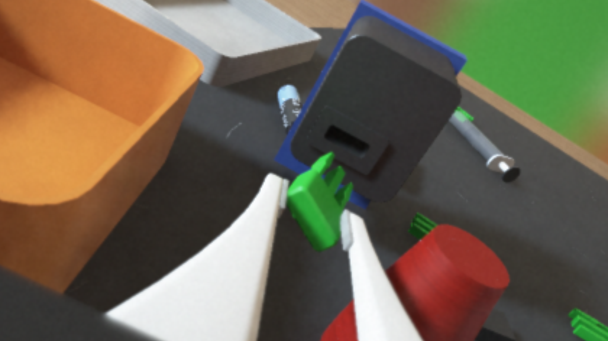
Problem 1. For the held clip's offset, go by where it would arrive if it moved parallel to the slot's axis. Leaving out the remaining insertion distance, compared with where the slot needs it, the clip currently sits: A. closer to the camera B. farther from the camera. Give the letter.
B
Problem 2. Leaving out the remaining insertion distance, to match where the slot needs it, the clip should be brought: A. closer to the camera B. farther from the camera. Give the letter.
A
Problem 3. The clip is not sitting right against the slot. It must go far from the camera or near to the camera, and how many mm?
Near to the camera, by 4.1 mm.
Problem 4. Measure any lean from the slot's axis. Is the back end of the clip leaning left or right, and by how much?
Left, 4.9°
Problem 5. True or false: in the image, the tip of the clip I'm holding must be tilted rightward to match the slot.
False
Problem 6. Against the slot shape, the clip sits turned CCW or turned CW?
CW
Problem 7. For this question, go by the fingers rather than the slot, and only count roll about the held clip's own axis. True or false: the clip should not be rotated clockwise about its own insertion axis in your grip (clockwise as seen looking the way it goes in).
True
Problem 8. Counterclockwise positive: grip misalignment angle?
-30.2°
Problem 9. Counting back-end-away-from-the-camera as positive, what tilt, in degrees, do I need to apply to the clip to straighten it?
6.0 degrees
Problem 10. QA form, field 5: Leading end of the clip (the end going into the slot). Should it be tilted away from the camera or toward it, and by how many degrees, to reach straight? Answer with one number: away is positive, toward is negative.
-6.0°
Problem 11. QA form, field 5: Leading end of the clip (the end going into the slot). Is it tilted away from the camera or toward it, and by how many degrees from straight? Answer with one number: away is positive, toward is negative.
6.0°
